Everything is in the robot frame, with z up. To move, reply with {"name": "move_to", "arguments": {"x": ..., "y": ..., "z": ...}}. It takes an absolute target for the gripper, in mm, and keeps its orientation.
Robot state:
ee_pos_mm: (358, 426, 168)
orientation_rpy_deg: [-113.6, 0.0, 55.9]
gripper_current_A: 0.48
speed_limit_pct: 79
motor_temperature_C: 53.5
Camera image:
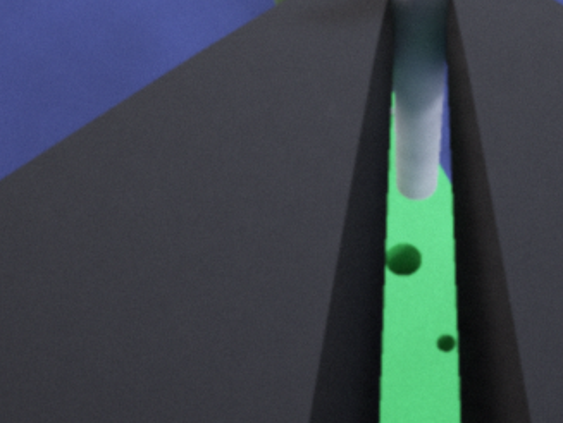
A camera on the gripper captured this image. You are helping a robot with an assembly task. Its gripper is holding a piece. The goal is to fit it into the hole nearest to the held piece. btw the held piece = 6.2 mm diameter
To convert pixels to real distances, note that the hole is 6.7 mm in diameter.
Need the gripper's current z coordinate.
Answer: 168
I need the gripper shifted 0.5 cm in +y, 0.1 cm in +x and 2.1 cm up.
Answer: {"name": "move_to", "arguments": {"x": 359, "y": 431, "z": 189}}
